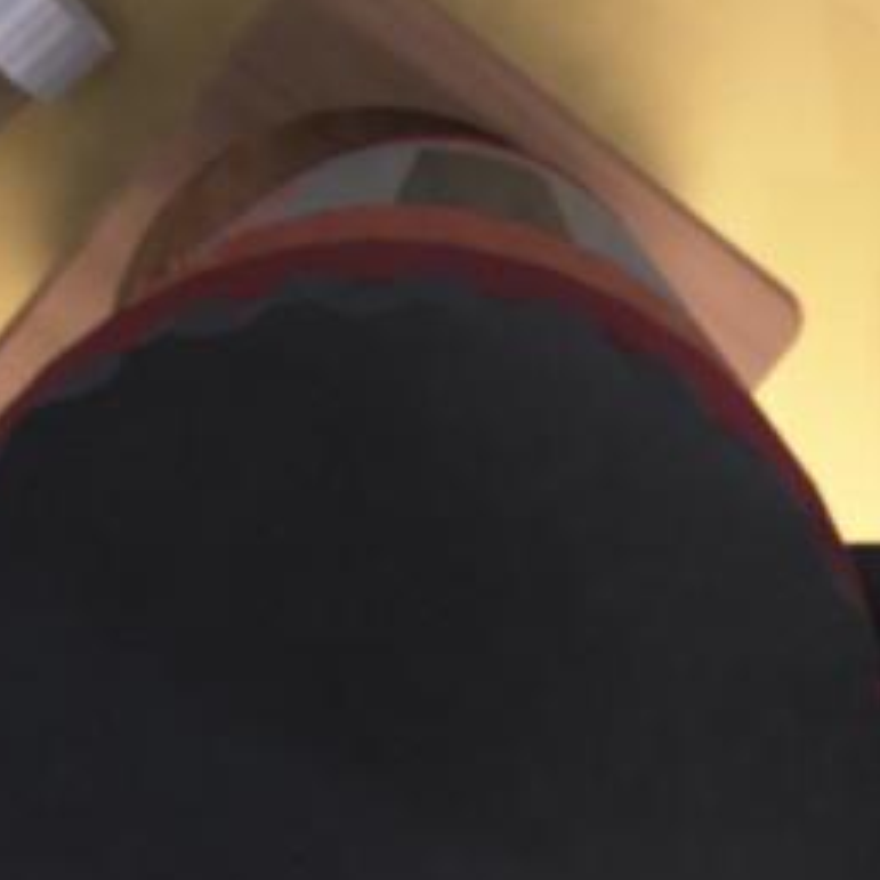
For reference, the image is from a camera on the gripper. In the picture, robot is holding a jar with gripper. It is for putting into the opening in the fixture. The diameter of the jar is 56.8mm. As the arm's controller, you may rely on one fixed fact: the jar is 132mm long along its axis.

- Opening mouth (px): (374, 375)
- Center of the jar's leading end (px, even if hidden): (434, 373)
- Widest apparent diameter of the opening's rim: 539 px
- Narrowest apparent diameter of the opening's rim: 529 px
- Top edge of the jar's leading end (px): (434, 150)
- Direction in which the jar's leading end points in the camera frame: [0.02, -0.07, 1.00]
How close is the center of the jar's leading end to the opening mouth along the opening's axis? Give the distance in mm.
Hard to tell when looking along the axis: about 0 to 15 mm. A side view would help.
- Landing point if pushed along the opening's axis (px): (434, 371)
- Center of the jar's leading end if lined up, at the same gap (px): (374, 377)
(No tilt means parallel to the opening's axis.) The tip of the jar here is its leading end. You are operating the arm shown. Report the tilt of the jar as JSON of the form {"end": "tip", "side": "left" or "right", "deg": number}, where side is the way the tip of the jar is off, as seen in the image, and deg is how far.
{"end": "tip", "side": "right", "deg": 3}
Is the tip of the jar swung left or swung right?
It's swung right.
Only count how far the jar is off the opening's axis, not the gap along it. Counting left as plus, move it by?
7.0 mm
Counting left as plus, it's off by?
-7.0 mm
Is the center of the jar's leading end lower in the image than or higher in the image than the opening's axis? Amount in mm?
0.4 mm higher
